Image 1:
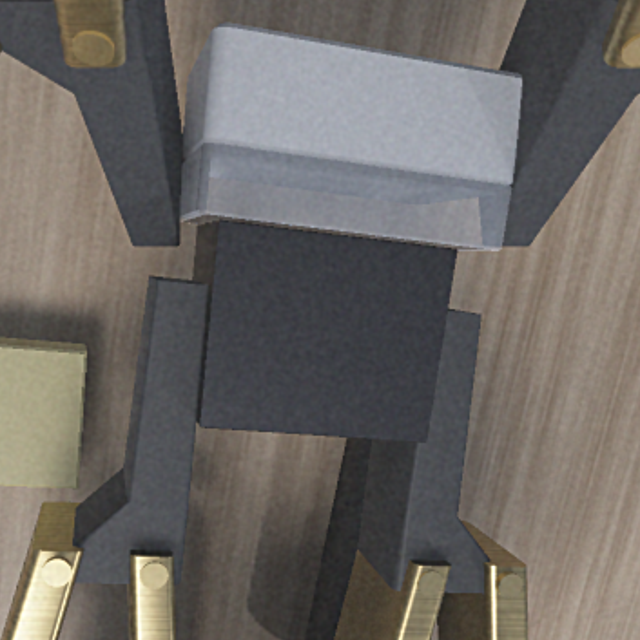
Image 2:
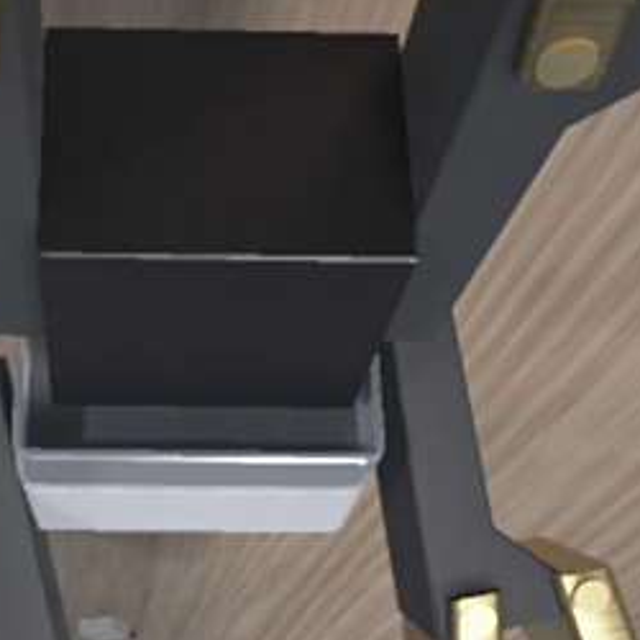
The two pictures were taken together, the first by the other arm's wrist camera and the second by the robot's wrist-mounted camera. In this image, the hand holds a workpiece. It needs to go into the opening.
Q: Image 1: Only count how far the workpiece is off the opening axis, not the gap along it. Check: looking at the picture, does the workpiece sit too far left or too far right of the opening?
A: Too far left
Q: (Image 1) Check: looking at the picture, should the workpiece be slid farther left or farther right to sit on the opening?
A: Farther right
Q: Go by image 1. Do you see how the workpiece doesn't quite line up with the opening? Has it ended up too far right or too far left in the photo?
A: It's ended up too far left.
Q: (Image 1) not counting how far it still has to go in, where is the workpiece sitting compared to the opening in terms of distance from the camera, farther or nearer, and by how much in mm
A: farther, 2.4 mm
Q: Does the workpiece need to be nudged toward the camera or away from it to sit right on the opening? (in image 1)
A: Toward it
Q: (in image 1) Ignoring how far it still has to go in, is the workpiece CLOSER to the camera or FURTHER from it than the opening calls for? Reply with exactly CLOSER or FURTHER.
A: FURTHER
